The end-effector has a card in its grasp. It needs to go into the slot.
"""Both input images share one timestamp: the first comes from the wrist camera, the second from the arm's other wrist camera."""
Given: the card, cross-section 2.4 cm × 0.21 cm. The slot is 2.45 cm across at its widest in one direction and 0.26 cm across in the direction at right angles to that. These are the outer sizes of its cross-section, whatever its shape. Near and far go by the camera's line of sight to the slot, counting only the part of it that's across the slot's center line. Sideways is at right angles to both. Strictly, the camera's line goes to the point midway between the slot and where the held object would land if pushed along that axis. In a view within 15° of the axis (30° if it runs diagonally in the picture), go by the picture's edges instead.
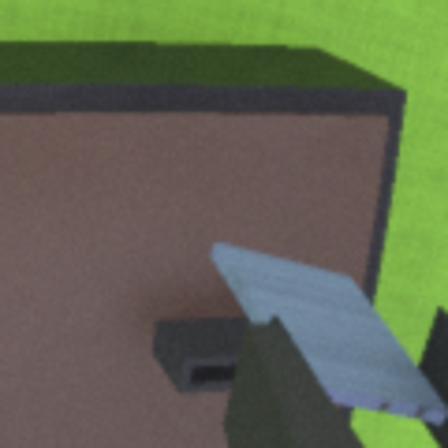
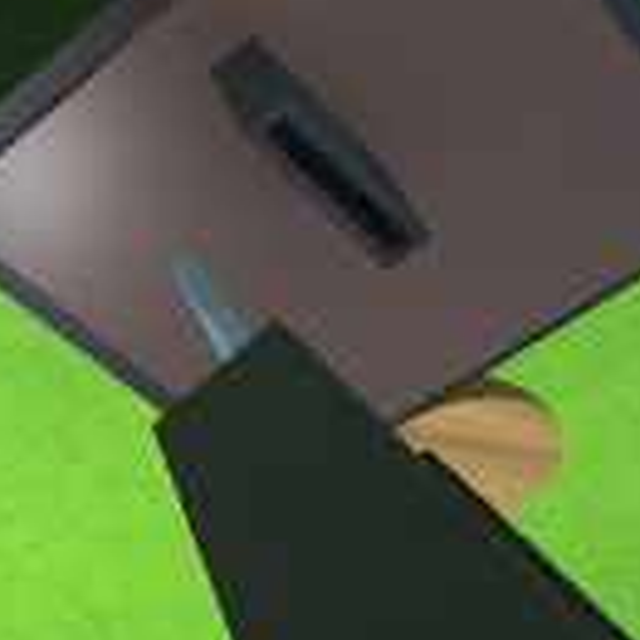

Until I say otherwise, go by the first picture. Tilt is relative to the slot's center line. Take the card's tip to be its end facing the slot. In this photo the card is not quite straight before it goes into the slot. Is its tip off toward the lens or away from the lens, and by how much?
Toward the lens, 6.9°
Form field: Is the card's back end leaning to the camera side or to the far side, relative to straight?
The back end leans 6.9° to the far side.
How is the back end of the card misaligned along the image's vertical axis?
Tilted down
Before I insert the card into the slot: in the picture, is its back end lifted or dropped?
Dropped
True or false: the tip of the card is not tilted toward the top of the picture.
False
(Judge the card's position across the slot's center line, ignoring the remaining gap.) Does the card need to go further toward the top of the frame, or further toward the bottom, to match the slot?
Further toward the bottom
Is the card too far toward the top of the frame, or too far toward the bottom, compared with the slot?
Too far toward the top
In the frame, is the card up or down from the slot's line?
It's up from the line in the frame.
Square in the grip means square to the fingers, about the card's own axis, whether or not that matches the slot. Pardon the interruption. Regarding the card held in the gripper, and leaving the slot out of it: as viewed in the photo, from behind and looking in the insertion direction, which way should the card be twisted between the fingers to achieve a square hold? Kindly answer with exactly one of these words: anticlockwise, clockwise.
anticlockwise
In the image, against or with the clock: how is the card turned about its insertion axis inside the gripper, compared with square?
with the clock
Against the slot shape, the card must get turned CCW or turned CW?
CCW
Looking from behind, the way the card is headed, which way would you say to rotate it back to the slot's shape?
Counterclockwise.
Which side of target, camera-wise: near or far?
Near.
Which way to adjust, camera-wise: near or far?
Far.
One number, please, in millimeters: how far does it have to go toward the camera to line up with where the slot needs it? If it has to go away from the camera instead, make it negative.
-15 mm
